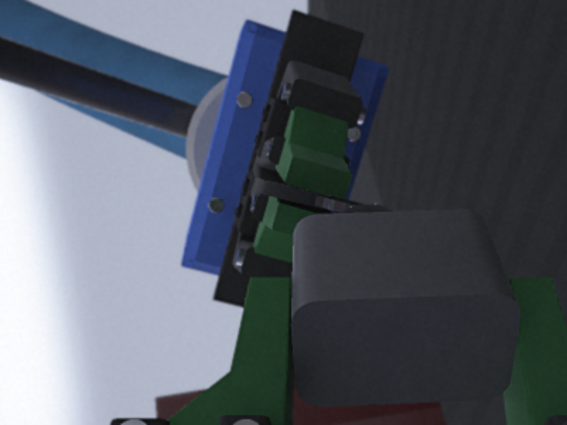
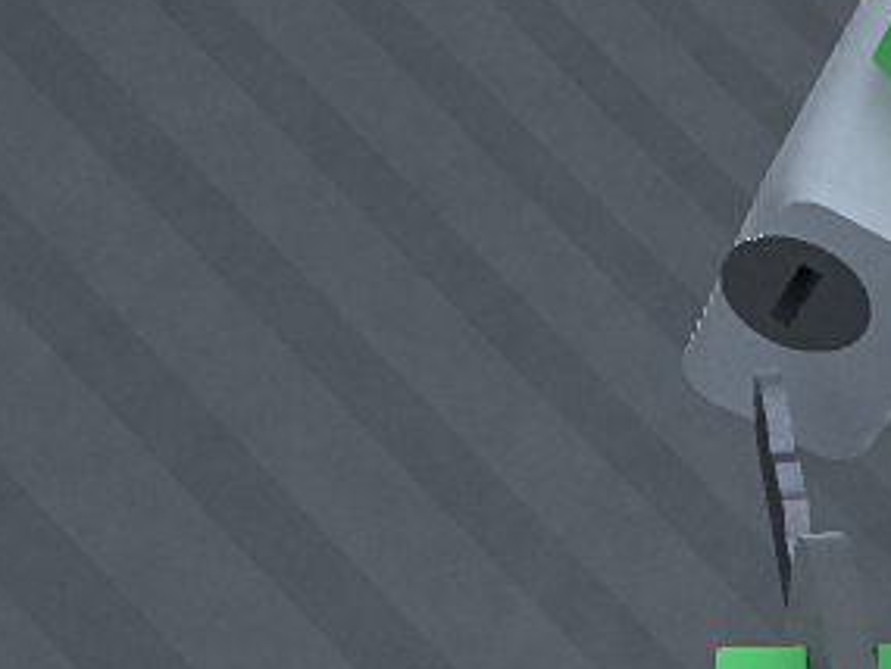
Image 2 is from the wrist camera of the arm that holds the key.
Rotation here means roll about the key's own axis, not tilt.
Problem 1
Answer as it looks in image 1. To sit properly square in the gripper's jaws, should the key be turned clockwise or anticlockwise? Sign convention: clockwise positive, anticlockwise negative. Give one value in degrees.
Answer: 2
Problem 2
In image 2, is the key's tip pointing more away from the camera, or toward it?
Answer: Away
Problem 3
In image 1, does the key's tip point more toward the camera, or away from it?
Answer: Toward
